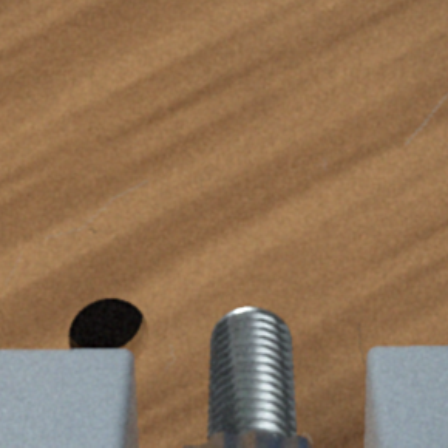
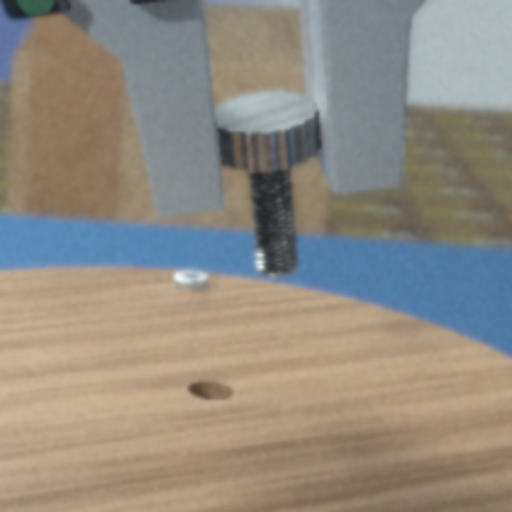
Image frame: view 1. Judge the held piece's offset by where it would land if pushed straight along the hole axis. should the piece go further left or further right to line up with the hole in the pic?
further left
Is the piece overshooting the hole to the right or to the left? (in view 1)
right
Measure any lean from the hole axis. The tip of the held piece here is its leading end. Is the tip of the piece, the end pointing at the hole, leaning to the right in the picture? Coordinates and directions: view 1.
Yes
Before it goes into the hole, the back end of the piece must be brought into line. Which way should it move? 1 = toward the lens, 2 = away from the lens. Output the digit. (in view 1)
1
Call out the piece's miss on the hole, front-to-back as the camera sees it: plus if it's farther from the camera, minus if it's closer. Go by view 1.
-4 mm
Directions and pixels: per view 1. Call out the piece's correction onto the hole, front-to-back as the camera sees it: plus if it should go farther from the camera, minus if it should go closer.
+4 mm
